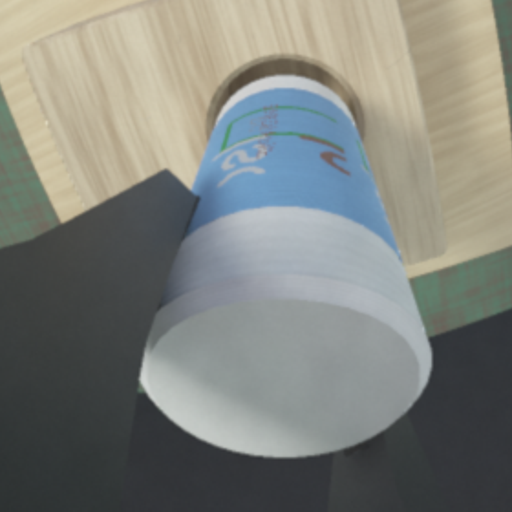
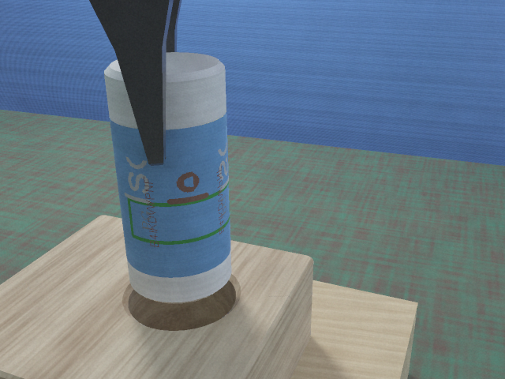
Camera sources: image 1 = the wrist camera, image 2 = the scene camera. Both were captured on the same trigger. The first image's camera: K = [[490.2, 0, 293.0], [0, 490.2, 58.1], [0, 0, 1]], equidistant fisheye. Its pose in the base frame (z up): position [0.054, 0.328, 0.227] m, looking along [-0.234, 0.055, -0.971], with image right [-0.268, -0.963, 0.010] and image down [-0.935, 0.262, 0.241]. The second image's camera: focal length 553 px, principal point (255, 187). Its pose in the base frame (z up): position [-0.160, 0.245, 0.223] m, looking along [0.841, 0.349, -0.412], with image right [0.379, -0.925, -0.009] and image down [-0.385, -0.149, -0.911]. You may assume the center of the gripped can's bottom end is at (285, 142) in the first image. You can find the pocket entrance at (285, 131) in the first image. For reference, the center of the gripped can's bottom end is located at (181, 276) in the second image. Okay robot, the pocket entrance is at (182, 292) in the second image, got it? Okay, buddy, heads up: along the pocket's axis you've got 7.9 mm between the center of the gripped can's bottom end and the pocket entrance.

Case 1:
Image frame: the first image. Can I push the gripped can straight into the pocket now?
Yes. It's lined up and straight, so guide it straight in.
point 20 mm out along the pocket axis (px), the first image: (284, 161)
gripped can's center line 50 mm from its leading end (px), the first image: (284, 246)
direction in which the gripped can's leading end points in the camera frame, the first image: [-0.01, -0.24, 0.97]
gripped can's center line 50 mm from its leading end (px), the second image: (172, 159)
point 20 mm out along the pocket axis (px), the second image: (179, 250)
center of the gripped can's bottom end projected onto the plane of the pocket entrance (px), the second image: (182, 292)
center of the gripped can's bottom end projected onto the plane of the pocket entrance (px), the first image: (285, 131)
